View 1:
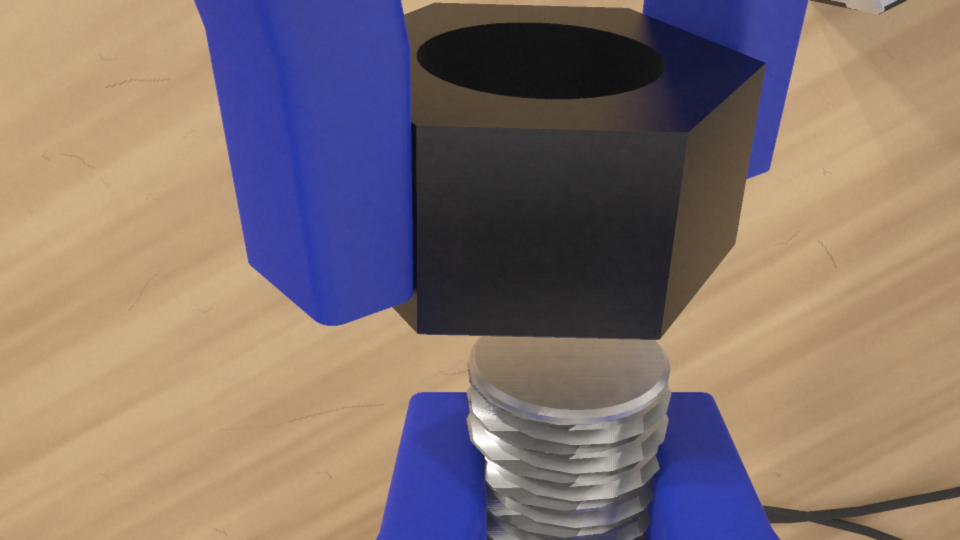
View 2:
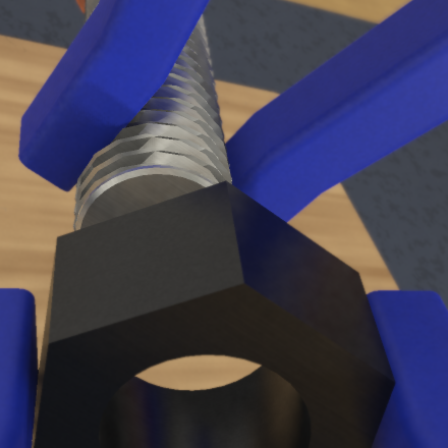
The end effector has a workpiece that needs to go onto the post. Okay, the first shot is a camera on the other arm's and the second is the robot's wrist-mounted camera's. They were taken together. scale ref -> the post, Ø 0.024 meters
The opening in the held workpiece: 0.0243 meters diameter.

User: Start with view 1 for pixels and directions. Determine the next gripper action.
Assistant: Shift the workpiece 4.9 mm to the right and 1.1 mm further from the camera. Then push it straight on.
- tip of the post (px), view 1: (569, 355)
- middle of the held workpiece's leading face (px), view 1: (529, 241)
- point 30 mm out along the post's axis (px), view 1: (581, 103)
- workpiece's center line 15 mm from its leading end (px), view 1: (537, 109)
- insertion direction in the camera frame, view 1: [0.00, 0.89, 0.46]
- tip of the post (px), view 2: (156, 237)
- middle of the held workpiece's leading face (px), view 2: (192, 321)
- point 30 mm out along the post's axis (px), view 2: (165, 392)
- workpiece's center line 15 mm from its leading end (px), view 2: (201, 402)
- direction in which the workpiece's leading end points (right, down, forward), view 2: [0.03, -0.52, 0.85]
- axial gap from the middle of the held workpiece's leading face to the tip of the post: 14.8 mm
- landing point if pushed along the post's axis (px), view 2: (186, 251)
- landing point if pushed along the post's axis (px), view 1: (526, 358)

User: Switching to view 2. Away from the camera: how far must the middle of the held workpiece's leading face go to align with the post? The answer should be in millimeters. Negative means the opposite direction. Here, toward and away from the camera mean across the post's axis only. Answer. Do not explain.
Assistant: -2.9

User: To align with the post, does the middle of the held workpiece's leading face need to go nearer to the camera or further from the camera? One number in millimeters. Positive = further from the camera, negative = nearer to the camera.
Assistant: -2.9
